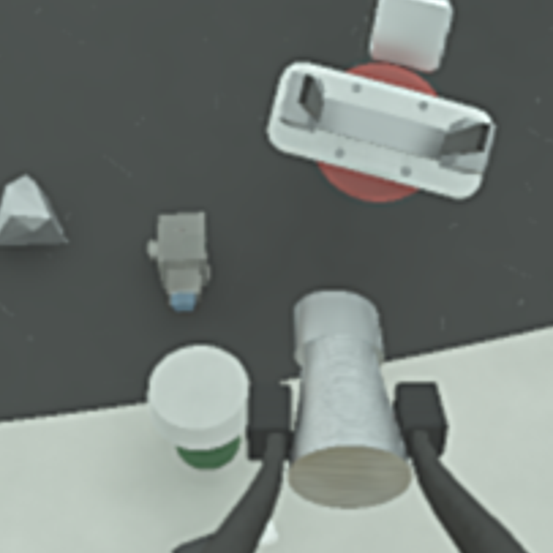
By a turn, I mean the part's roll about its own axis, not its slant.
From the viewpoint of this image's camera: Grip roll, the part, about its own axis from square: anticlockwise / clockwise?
Clockwise
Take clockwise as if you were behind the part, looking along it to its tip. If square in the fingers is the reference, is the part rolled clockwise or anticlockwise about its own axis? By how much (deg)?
5° clockwise
